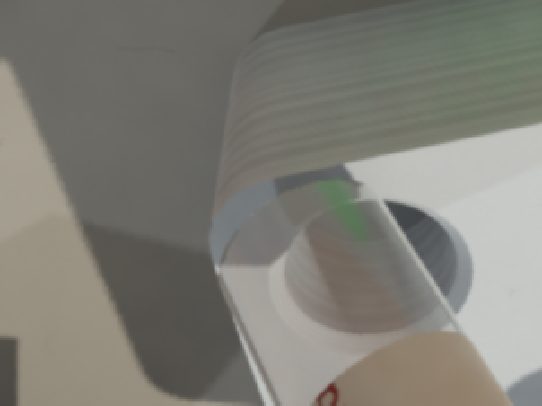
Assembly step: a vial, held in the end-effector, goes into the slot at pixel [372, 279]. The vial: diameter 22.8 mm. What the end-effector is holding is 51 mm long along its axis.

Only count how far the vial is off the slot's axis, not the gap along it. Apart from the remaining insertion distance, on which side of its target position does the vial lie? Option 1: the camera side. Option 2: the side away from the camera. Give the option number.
1
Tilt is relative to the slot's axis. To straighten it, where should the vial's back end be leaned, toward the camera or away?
It should be leaned toward the camera.
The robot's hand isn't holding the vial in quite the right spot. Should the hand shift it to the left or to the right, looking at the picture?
It should shift it to the right.
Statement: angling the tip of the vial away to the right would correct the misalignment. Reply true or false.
true
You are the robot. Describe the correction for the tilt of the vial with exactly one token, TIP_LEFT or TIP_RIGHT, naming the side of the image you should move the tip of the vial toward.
TIP_RIGHT
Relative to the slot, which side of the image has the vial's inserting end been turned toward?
Left
